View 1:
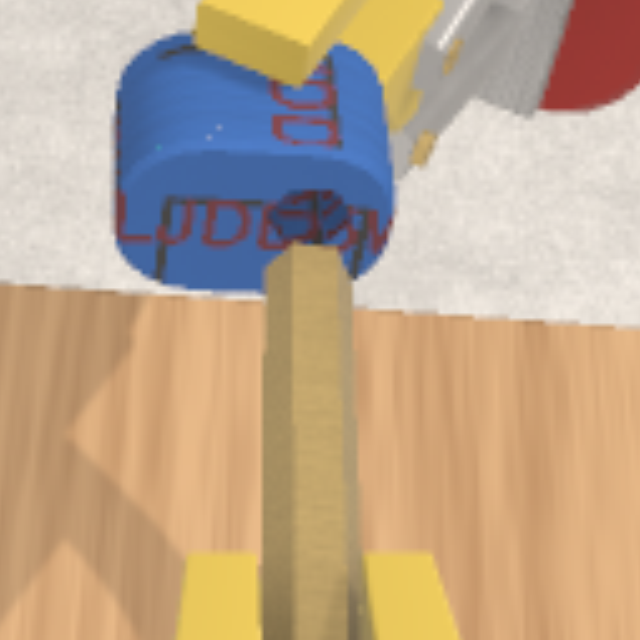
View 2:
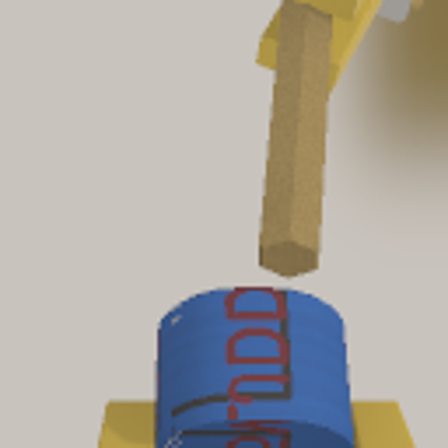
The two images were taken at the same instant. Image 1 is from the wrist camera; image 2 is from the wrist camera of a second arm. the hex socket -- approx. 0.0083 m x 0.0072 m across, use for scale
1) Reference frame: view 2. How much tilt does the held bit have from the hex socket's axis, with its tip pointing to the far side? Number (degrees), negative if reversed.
-4
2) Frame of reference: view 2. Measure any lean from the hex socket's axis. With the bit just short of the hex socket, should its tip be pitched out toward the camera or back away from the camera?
Back away from the camera
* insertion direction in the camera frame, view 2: [0.00, 0.82, -0.57]
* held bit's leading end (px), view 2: [288, 259]
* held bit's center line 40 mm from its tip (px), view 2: [305, 28]
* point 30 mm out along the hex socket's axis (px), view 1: [331, 469]
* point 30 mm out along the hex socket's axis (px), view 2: [255, 119]
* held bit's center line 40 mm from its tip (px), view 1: [312, 614]
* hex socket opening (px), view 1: [309, 217]
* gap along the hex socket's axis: 10 mm
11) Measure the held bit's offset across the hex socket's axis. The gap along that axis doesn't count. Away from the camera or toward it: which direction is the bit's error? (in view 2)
Away from the camera.
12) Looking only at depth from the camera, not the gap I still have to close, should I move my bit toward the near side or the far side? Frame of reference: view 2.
Toward the near side.
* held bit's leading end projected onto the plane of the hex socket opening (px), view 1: [301, 193]
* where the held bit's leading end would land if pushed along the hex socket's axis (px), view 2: [292, 333]
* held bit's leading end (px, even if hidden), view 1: [307, 271]
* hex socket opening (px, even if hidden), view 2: [264, 327]
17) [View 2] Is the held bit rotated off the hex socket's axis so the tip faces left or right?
left
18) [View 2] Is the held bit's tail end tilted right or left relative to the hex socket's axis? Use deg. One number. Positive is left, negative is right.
-6
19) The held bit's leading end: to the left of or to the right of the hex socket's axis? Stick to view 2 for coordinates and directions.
right
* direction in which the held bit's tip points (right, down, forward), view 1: [0.04, -0.70, 0.71]
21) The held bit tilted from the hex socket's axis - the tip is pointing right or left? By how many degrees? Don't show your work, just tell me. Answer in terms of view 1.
right, 3°
